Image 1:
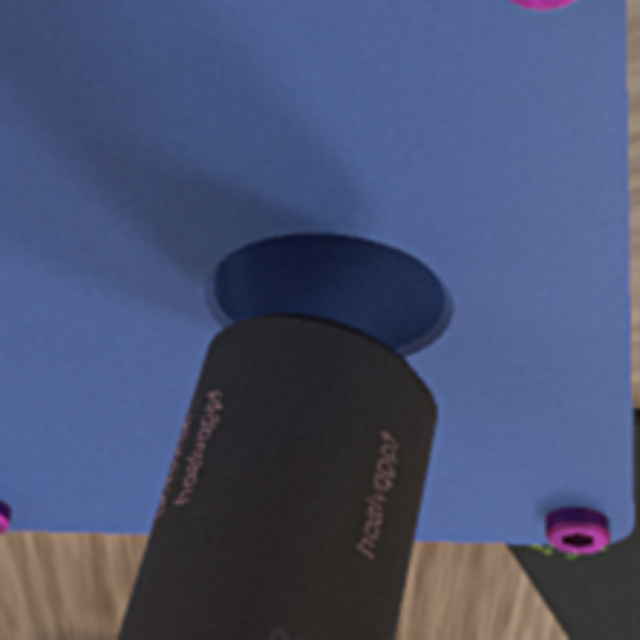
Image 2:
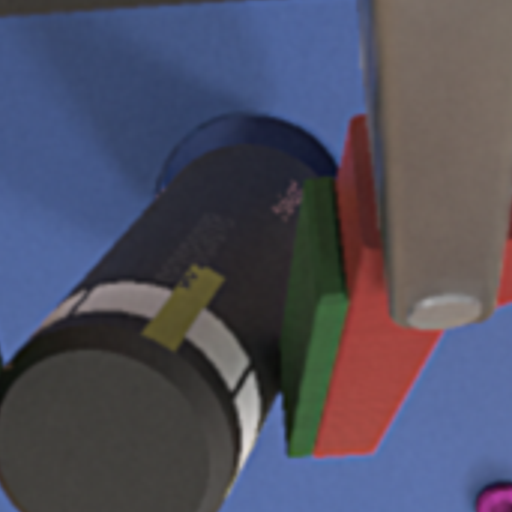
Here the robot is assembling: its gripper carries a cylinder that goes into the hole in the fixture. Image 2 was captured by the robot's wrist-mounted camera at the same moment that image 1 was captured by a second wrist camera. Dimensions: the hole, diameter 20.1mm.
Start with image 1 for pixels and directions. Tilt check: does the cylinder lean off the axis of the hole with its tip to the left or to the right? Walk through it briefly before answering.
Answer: Tip at [324, 372]
20 mm back along its center line: [264, 610]
If it were straight, that would be at [313, 622]
The difference has a component of 50.2 px to the left
At about 13.37 px/mm, that's 50.2 / 13.37 = 3.8 mm
Its rear end leans asin(3.8 / 20) = 11° that way, so its tip points to the right
So: right
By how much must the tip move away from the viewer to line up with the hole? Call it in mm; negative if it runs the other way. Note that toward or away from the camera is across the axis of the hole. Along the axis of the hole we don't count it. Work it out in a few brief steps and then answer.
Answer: Image 1: tip at [324, 372], hole at [327, 303]
Image 2: tip at [252, 234], hole at [253, 209]
Let g be the gap along the axis, d the offset away from image 1's camera, and s the offset to the right in image 1
s ≈ -0.1 mm
In image 1 it looks 5.5 mm out along the axis: 0.86 g + 0.51 d = 5.5
In image 2 it looks 2.5 mm out along the axis: 0.29 g + 0.95 d - 0.14 s = 2.5
Solving: g = 5.9 mm, d = 0.8 mm
So: -0.8
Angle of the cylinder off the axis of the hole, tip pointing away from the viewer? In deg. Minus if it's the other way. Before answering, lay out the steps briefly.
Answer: If it were straight, the cylinder would be seen about 62° from end-on
It's seen about 61° from end-on
Its rear end leans 62 - 61 = 1° toward the viewer, so its tip points away from the viewer
So: 1
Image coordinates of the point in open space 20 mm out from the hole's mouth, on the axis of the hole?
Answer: [318, 537]
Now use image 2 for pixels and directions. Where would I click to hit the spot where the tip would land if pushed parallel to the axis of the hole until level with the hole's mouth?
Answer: [253, 217]
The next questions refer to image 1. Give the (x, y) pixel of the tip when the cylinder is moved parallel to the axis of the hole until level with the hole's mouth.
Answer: [326, 308]
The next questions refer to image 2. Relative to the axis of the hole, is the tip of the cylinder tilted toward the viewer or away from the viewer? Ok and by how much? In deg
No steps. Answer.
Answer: toward, 1°
